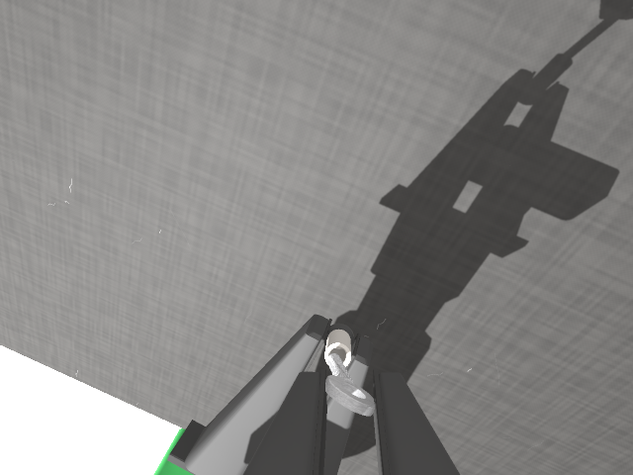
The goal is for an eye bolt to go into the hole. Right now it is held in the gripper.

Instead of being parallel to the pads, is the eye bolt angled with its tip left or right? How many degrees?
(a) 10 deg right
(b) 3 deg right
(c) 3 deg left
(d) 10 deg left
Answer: d

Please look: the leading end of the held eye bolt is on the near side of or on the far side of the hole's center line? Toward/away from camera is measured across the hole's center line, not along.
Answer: far side

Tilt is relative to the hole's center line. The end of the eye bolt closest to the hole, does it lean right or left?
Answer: It leans left.

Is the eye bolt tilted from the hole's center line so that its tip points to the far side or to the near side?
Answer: far side
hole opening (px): [337, 356]
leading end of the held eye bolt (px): [333, 359]
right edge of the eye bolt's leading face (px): [340, 360]
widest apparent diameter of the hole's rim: 17 px
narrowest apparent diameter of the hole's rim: 17 px
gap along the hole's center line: 1.3 mm
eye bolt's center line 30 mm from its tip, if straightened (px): [330, 394]
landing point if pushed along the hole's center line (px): [333, 358]
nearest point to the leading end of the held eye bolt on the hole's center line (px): [337, 357]
